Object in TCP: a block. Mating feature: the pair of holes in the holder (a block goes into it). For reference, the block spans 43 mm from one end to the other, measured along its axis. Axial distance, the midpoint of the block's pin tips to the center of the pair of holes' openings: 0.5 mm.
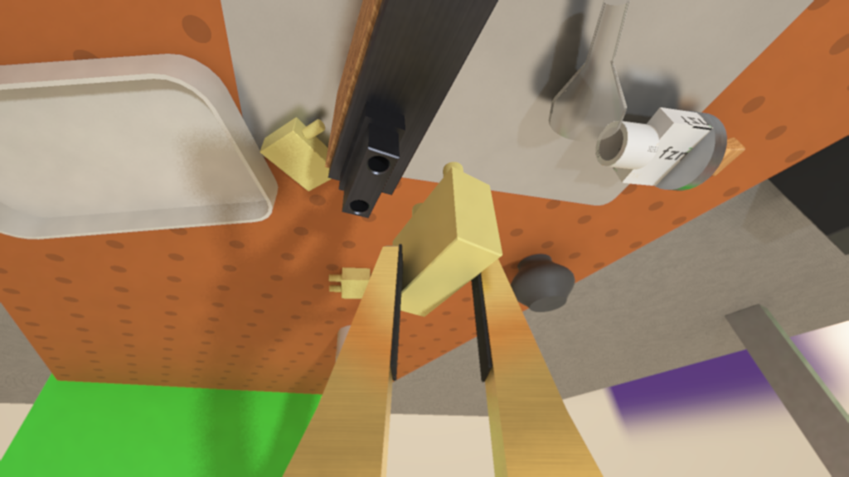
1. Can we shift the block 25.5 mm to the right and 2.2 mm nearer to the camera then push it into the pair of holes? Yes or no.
No. That move goes the wrong way. Tilt the block's back end 4.7° to the right and 3.0° further from the camera, pivoting on its leading end. Twist it 4.6° anticlockwise, as seen from its back end. Shift the block 25.5 mm to the left and 2.2 mm nearer to the camera. Then slide it straight in.

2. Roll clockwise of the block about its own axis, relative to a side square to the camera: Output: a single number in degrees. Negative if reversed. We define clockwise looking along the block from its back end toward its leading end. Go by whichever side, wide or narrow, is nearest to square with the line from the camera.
32.7

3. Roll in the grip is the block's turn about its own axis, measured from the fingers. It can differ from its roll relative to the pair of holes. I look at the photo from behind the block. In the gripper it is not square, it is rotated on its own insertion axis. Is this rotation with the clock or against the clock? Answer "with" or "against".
with

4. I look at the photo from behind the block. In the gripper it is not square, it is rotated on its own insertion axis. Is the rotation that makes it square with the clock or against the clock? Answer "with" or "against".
against
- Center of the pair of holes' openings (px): (368,187)
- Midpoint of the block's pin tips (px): (436,189)
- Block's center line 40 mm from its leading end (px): (438,277)
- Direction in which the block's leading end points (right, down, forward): [0.01, -0.76, 0.65]
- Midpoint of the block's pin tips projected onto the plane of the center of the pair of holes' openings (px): (435,189)
